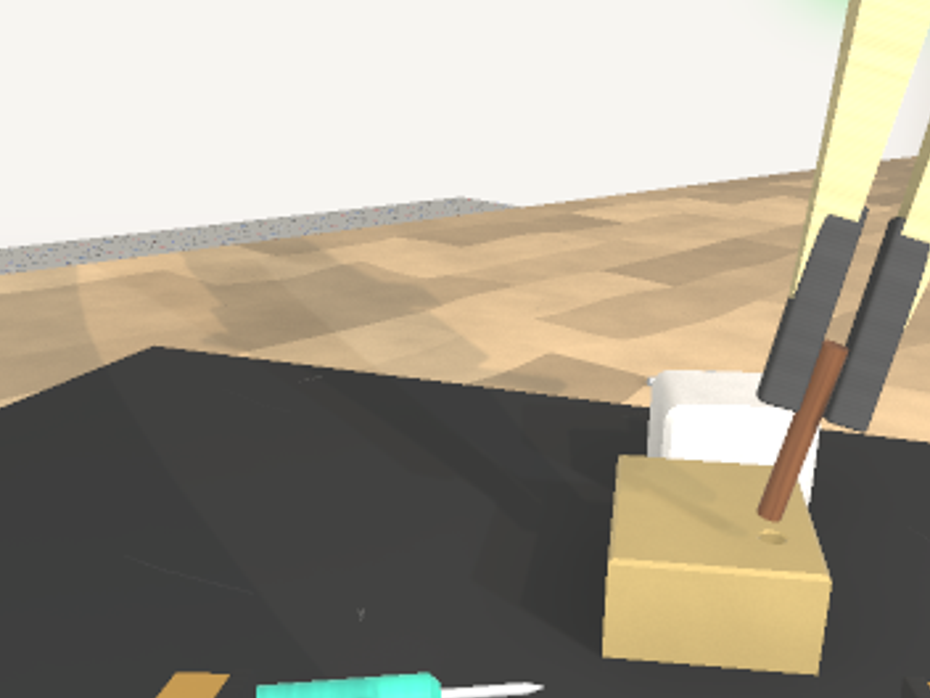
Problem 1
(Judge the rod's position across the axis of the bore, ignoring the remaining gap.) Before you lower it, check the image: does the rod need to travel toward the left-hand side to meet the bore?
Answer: No

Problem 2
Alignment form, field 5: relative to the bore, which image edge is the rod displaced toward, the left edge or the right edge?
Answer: Left edge

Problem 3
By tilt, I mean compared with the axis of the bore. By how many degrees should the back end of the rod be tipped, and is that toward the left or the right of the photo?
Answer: 12.8°, toward the left.

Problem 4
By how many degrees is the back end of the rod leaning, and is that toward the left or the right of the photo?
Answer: 12.8°, toward the right.

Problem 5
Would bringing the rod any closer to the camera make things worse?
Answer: Yes

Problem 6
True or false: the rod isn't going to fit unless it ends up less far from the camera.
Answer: False
